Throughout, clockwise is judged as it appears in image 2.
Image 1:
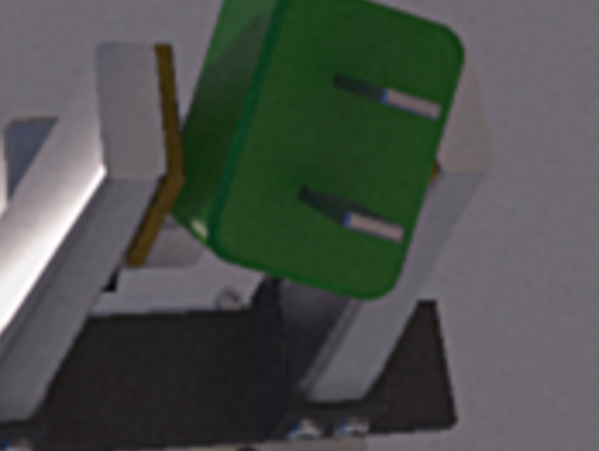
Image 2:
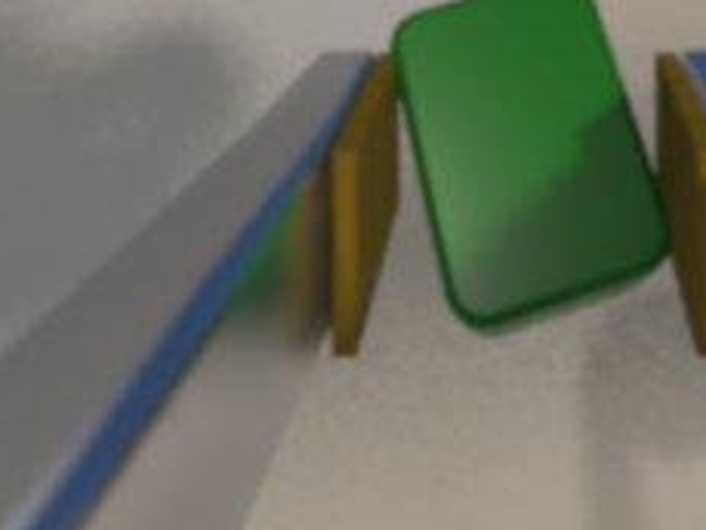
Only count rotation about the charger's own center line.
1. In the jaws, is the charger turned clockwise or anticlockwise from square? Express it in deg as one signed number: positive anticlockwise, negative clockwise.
17
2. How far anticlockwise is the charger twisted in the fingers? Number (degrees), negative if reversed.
17
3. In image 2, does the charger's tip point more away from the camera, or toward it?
away
